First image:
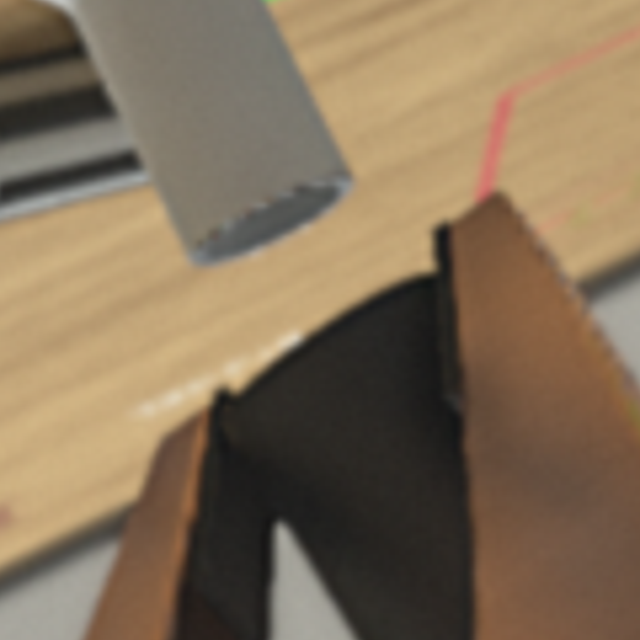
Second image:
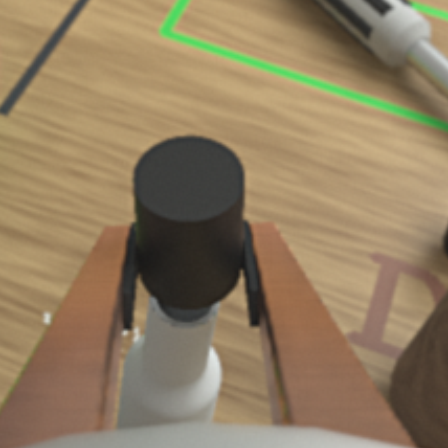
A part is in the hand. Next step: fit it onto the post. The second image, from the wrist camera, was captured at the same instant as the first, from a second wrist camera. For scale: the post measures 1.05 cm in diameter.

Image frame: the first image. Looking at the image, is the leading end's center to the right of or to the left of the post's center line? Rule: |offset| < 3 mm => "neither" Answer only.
neither
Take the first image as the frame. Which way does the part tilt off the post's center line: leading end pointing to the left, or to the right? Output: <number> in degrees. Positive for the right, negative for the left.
-7
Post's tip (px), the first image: (273, 222)
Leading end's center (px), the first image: (331, 345)
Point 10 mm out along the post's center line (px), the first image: (350, 382)
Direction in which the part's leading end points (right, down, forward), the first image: [-0.55, -0.76, 0.34]
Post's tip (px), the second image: (185, 296)
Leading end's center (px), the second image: (190, 266)
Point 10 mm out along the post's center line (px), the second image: (191, 256)
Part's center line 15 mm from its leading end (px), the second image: (189, 197)
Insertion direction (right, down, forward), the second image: [-0.12, 0.76, 0.64]
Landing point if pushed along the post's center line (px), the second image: (185, 297)
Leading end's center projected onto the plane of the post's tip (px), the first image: (272, 222)
